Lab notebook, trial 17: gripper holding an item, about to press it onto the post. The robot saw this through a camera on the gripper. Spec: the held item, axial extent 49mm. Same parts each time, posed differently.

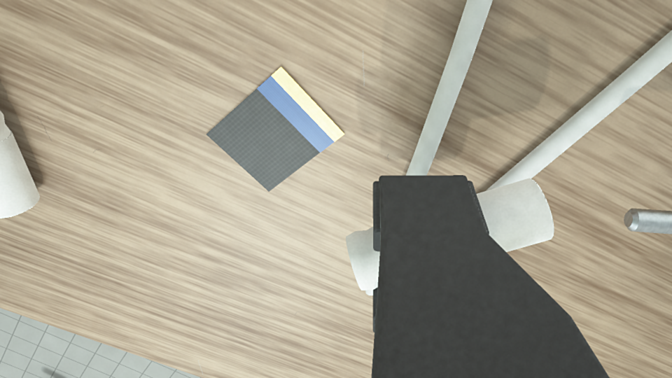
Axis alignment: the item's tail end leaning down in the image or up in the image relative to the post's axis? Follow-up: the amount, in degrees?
Down, 21°
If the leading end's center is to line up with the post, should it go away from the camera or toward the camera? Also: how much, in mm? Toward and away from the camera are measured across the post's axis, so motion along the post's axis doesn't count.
Toward, 1.5 mm
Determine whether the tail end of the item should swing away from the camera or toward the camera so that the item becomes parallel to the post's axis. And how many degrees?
Toward, 5°
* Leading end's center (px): (539, 208)

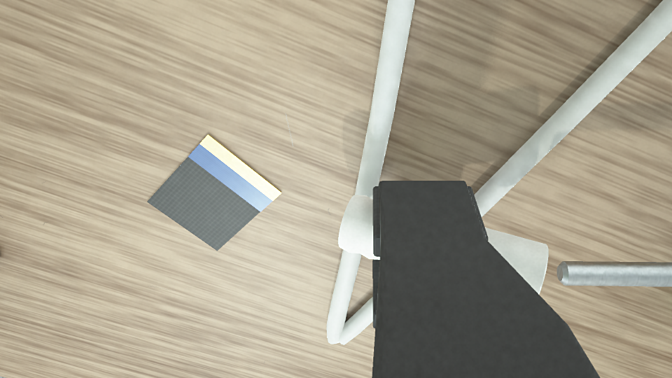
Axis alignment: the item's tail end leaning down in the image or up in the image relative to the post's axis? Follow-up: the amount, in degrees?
Up, 17°
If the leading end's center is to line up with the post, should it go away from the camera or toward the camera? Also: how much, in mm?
Toward, 1.1 mm
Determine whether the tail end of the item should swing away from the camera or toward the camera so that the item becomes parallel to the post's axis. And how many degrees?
Toward, 8°
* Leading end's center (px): (538, 276)

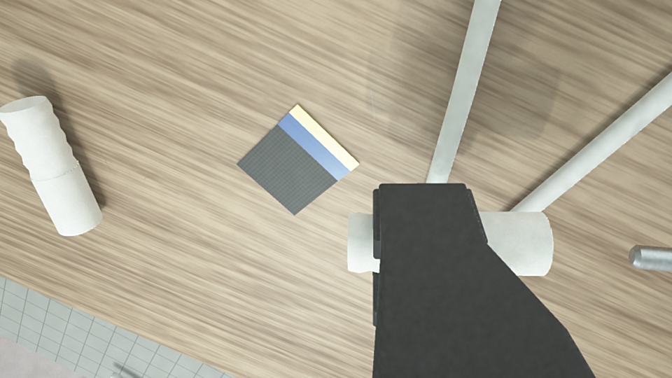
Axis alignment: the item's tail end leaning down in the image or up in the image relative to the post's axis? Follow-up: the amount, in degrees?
Down, 5°
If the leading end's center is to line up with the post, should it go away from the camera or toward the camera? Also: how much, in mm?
Toward, 1.3 mm
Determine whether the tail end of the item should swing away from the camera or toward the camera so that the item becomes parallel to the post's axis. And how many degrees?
Away, 7°
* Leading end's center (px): (541, 243)

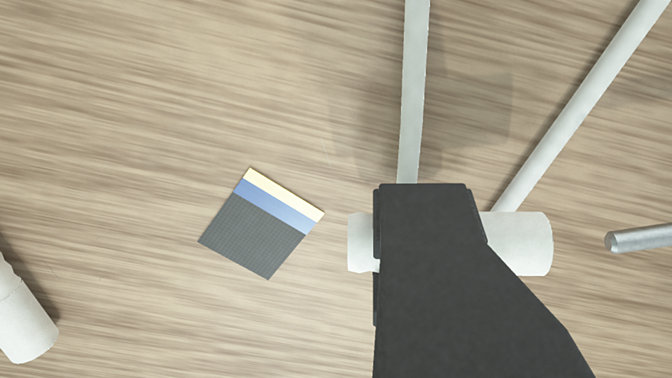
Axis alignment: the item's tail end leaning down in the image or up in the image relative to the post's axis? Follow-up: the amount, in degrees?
Up, 9°
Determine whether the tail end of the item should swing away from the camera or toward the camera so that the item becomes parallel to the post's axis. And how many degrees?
Away, 2°
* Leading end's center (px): (541, 243)
